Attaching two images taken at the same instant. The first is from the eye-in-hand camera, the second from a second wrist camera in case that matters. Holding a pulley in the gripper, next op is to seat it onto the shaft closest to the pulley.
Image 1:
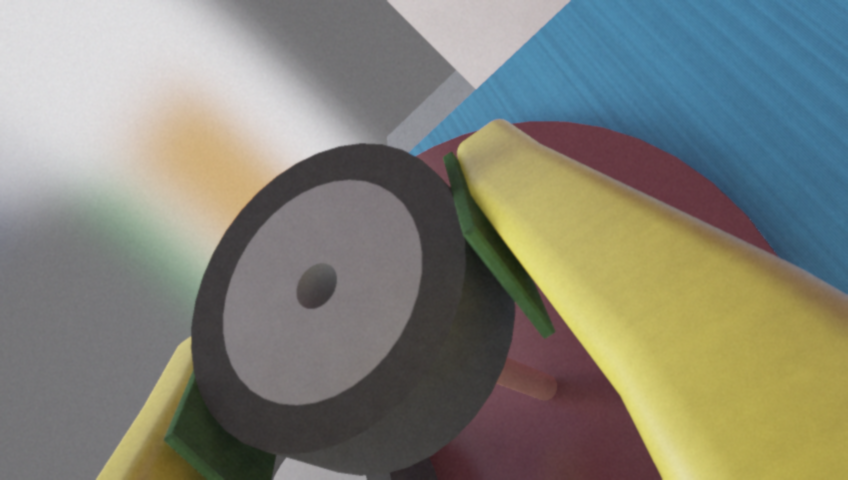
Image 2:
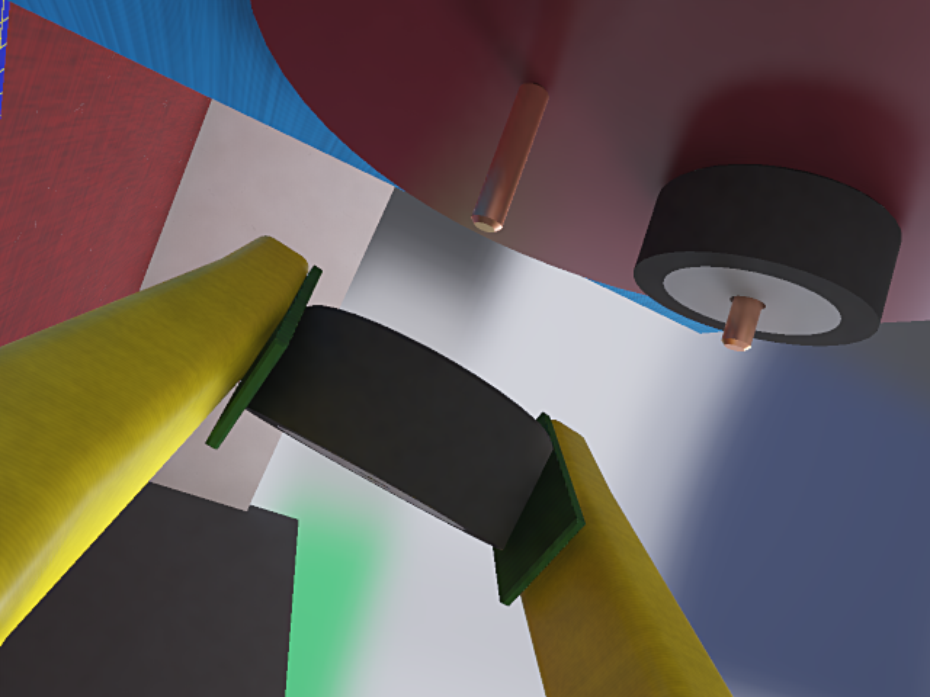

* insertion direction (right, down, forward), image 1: [0.62, 0.33, 0.71]
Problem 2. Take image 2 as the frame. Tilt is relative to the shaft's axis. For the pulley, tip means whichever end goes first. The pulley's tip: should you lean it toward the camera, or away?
toward
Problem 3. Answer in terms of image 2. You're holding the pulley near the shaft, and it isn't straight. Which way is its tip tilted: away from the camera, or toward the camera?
away
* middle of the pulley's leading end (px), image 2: (426, 380)
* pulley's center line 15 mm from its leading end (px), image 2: (380, 462)
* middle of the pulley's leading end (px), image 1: (381, 326)
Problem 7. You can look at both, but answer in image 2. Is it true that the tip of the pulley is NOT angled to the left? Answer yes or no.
yes
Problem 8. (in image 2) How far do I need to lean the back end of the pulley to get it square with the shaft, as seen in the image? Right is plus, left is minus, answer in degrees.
9°
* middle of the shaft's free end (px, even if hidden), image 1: (475, 359)
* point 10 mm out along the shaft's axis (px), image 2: (465, 280)
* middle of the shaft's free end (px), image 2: (484, 227)
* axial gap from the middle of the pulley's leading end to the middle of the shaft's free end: 28.5 mm
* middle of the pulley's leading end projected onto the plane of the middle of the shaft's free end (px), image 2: (484, 223)
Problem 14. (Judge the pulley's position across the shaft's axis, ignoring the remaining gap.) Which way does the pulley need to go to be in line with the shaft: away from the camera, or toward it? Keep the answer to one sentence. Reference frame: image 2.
It needs to go away from the camera.
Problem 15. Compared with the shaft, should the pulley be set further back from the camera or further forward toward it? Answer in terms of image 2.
Further back
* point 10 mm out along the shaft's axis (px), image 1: (443, 347)
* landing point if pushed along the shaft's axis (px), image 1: (482, 365)
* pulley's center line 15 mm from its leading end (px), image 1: (327, 292)
